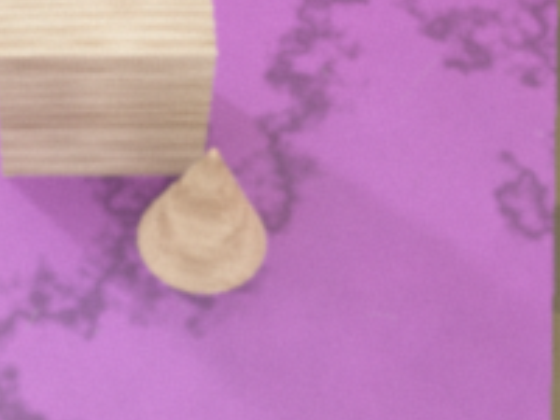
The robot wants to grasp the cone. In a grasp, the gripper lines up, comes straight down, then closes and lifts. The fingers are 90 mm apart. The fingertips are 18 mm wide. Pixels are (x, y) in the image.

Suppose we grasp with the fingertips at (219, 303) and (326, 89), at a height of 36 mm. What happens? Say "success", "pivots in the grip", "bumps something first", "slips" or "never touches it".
never touches it
